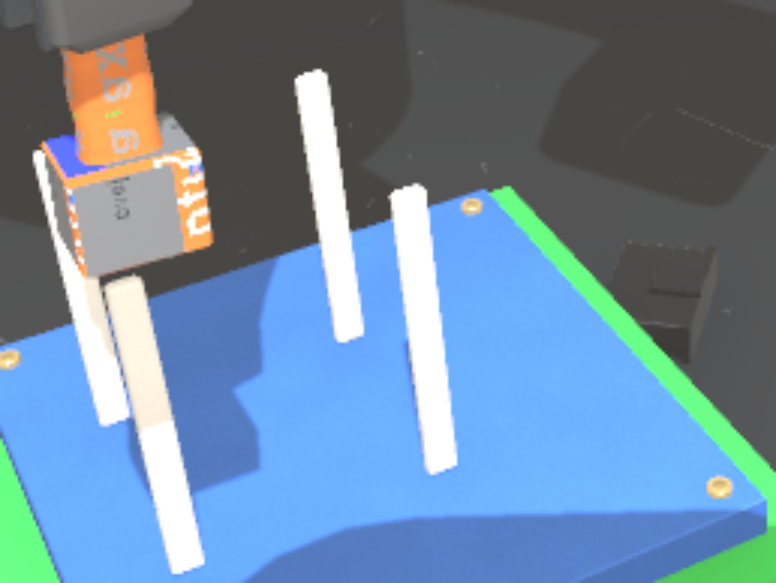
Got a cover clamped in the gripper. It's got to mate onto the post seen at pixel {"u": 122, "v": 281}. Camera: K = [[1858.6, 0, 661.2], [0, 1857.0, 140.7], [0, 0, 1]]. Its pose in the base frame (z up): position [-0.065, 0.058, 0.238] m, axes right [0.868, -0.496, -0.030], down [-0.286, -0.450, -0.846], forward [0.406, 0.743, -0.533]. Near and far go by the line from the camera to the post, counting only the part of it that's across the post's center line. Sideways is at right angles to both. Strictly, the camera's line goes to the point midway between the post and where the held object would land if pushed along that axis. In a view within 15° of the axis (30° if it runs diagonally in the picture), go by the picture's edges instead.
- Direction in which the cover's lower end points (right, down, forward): [0.01, 0.88, 0.47]
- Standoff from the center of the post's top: 20.4 mm
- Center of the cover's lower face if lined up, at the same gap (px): [94, 157]
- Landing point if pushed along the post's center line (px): [163, 367]
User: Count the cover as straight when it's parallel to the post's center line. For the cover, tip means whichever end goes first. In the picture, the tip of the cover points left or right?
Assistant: left
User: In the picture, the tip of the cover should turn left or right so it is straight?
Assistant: right
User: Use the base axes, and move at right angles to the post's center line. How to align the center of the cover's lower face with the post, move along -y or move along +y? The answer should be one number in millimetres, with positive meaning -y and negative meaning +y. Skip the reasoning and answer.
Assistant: -21.4
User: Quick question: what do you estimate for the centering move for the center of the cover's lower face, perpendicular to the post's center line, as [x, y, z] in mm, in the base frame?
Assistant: [0.7, 21.4, 0.0]
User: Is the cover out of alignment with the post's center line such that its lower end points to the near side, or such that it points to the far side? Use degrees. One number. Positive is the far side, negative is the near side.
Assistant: -4
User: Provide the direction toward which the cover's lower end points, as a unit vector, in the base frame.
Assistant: [-0.05, -0.06, -1.00]
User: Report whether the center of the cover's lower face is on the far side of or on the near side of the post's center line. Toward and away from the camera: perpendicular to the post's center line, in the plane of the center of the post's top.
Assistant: Near side
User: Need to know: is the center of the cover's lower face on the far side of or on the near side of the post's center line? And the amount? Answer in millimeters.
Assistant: Near side, 21.3 mm
